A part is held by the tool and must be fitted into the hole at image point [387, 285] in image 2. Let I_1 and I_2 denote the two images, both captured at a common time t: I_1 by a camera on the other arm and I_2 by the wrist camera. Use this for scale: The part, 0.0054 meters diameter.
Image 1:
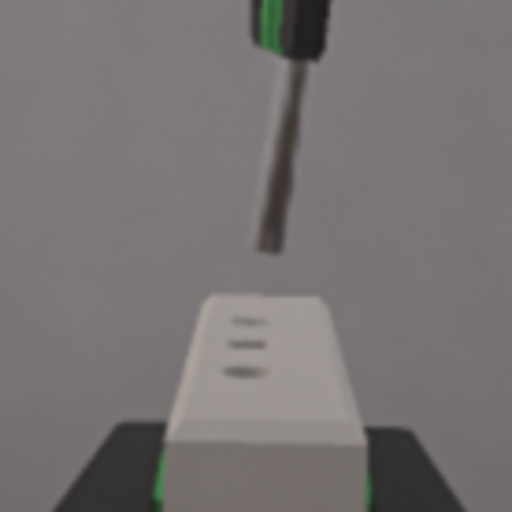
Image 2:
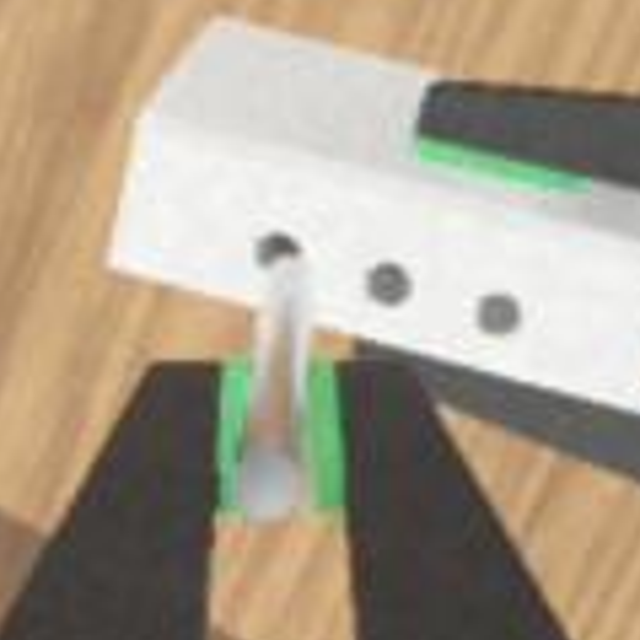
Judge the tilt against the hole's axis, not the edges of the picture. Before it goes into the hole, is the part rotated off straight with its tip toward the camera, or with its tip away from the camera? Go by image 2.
It's rotated with its tip away from the camera.
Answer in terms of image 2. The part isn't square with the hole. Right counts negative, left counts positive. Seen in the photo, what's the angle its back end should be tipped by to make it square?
3°
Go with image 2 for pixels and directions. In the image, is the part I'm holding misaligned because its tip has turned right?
No
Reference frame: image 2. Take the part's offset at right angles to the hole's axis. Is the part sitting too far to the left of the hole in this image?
Yes
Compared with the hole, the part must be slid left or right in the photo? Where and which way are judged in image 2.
Right
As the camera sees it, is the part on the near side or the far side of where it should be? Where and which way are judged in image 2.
the near side
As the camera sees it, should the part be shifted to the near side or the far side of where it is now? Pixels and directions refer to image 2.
the far side
